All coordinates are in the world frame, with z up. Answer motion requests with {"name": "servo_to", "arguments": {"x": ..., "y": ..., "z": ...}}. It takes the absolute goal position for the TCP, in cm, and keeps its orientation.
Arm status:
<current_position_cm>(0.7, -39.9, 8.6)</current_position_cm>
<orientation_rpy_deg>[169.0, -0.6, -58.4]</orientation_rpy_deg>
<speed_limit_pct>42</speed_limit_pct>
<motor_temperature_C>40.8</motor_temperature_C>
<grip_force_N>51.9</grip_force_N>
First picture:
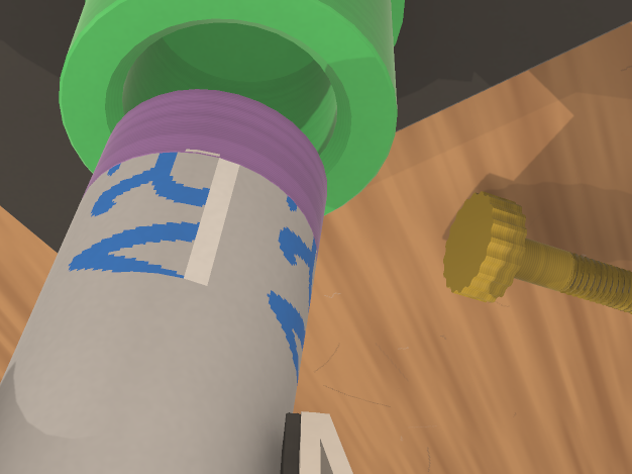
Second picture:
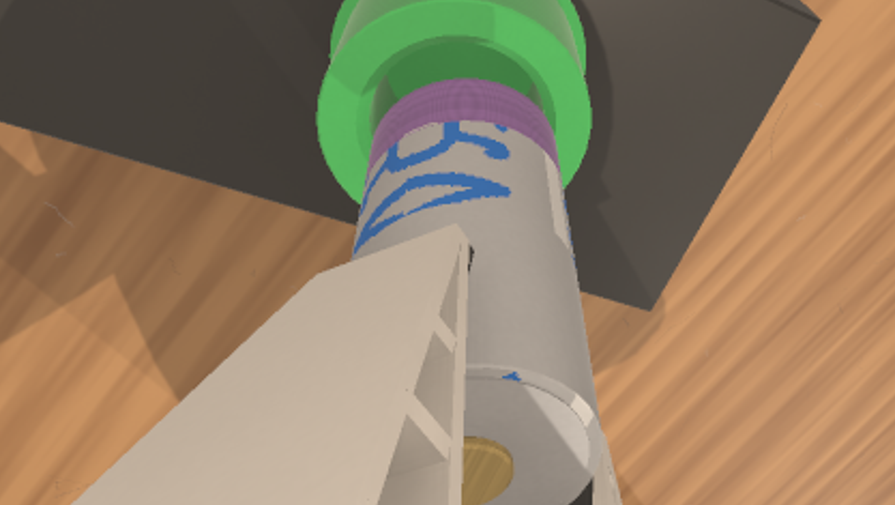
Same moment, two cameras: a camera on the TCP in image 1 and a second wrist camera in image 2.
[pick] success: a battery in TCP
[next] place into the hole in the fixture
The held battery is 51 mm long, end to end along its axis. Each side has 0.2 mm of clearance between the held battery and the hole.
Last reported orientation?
[169.0, -0.6, -58.4]

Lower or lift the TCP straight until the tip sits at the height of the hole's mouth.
{"name": "servo_to", "arguments": {"x": 0.7, "y": -39.9, "z": 7.7}}
